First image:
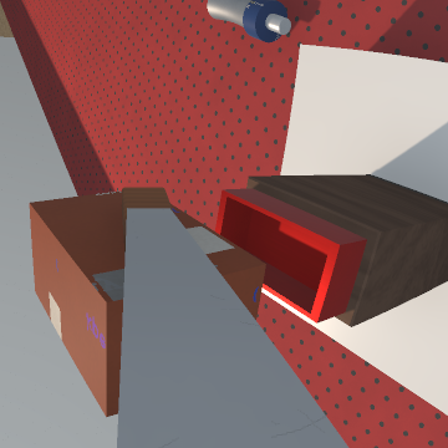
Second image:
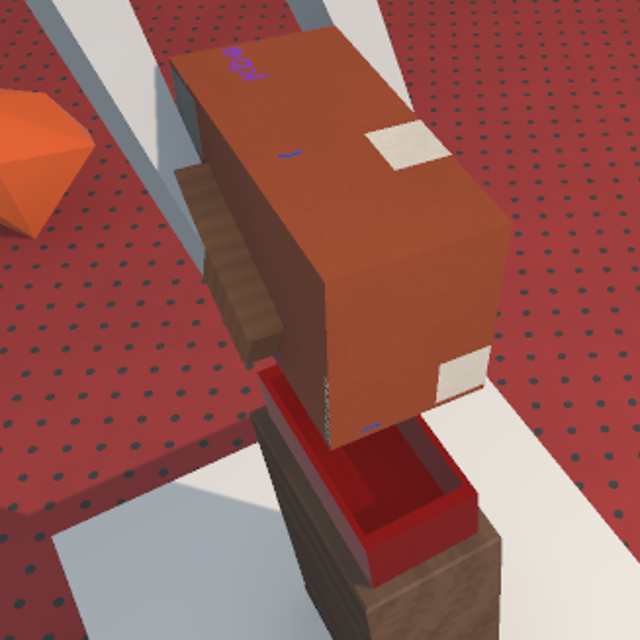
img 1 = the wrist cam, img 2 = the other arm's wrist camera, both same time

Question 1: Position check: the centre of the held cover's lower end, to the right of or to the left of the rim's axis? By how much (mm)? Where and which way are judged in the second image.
1 mm left
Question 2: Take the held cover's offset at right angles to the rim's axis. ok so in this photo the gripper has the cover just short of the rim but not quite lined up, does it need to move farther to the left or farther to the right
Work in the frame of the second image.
farther to the right
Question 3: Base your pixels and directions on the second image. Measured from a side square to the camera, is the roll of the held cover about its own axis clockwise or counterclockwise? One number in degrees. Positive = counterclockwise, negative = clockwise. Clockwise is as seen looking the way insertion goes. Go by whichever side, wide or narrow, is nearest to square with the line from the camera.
25.0
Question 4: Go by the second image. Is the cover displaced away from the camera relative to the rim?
Yes
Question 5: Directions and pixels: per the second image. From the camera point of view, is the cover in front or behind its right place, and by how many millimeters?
Behind, 3 mm
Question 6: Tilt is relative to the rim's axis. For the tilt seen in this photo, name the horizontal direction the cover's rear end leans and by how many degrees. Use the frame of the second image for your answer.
Right, 6.2°
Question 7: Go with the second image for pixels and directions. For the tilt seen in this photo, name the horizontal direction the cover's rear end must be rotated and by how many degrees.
Left, 6.2°
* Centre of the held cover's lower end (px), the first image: (191, 268)
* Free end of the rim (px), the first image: (266, 250)
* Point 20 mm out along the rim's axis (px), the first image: (212, 259)
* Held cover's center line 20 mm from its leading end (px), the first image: (115, 284)
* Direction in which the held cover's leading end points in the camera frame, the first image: [0.92, -0.13, 0.38]
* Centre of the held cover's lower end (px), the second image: (334, 309)
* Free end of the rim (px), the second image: (361, 429)
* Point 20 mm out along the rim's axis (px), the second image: (349, 357)
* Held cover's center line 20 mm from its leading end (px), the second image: (332, 211)
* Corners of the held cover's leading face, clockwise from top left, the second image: (199, 236), (338, 197), (483, 389), (330, 451)
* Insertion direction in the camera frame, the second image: [-0.01, 0.63, 0.78]
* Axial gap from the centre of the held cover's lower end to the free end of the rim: 29 mm
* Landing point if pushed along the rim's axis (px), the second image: (354, 419)
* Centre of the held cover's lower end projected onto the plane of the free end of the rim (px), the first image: (273, 254)
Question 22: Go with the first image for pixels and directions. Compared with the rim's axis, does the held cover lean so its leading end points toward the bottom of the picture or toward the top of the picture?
Up
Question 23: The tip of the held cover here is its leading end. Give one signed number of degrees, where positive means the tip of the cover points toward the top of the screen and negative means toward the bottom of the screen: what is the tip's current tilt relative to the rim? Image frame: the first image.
3.2
